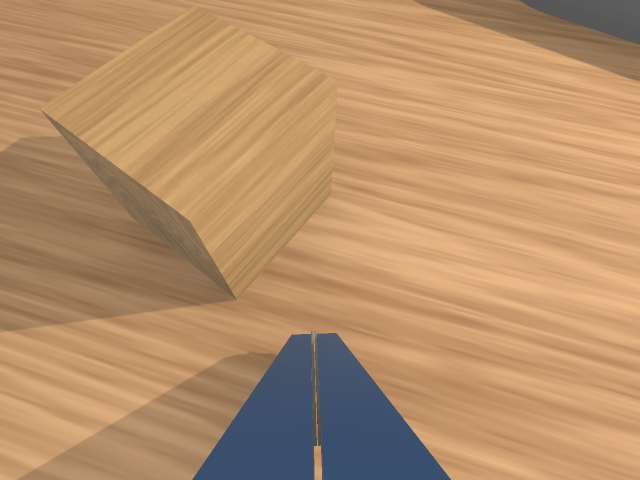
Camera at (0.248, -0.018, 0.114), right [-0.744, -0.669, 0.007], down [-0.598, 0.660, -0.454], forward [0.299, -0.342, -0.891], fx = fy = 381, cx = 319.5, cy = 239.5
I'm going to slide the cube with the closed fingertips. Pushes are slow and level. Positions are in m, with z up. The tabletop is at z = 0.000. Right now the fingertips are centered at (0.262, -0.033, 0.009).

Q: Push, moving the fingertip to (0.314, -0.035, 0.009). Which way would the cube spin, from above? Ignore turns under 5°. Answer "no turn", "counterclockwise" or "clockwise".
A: clockwise

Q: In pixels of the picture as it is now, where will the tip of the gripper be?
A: (196, 230)
